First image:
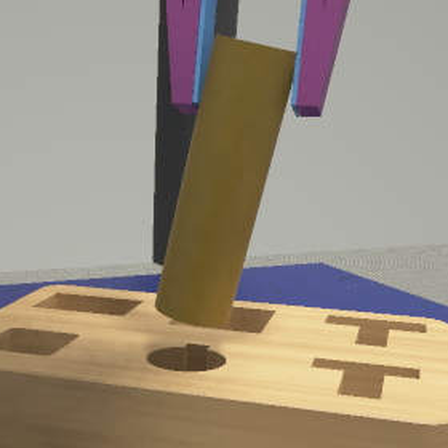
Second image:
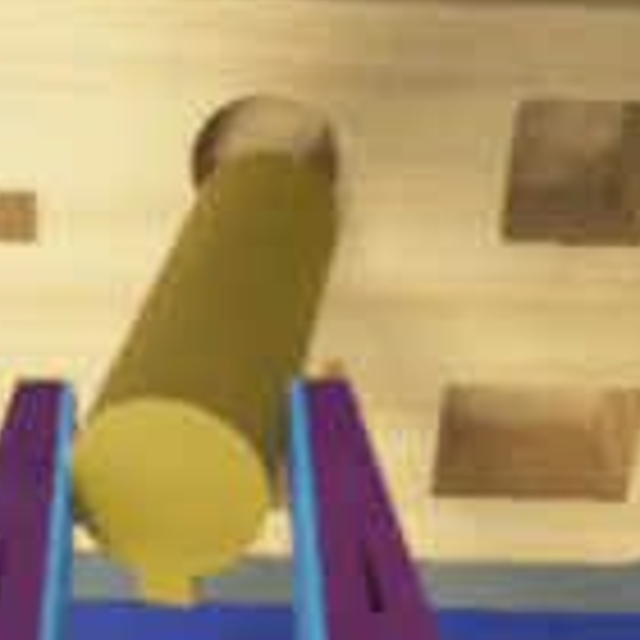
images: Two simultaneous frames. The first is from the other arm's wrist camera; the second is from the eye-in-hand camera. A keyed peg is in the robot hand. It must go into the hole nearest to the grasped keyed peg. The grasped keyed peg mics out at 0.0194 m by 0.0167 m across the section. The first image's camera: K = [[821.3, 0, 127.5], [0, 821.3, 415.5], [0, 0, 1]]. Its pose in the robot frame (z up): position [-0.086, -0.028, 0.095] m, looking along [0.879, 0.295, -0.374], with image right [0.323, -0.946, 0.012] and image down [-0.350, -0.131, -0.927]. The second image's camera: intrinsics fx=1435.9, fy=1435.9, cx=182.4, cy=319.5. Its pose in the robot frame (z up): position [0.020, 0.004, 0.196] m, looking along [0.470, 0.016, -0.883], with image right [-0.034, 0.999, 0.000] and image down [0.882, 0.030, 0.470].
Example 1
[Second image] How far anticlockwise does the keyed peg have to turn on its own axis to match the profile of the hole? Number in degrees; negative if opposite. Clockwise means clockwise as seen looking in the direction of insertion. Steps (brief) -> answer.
Across its tip, its midline runs from (194, 215) to (340, 226)
Matched to the hole, that would run from (194, 212) to (340, 229)
So it's rolled about 2° anticlockwise
=> -2
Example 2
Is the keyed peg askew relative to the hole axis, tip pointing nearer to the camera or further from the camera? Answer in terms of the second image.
Further
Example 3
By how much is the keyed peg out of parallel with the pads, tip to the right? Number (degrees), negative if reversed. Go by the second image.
11
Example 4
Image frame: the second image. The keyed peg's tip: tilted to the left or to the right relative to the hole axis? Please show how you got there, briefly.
Tip at (266, 220)
50 mm back along its center line: (177, 457)
If it were straight, that would be at (298, 471)
The difference has a component of 117.9 px to the left
At about 12.19 px/mm, that's 117.9 / 12.19 = 9.7 mm
Its back end leans asin(9.7 / 50) = 11° that way, so its tip points to the right
=> Right
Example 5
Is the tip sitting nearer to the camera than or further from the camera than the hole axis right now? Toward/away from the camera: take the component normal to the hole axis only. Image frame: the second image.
Further
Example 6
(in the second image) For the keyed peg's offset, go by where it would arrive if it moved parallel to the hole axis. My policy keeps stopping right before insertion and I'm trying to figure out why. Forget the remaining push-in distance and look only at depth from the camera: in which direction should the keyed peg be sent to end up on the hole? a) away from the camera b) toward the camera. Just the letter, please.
b
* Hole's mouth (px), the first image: (186, 358)
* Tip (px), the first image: (191, 312)
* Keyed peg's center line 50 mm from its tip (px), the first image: (250, 71)
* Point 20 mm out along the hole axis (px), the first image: (189, 269)
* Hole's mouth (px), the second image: (264, 164)
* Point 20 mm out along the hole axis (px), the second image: (274, 236)
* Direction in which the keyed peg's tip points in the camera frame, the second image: [0.20, -0.45, 0.87]
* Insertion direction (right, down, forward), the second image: [0.00, -0.47, 0.88]
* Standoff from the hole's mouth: 9.8 mm
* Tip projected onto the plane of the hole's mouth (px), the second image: (262, 186)
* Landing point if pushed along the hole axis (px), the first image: (189, 355)
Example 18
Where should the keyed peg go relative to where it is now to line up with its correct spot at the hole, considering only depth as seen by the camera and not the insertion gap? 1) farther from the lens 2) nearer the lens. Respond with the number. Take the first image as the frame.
2
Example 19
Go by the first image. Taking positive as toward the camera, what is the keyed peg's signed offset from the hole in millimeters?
-2.7 mm
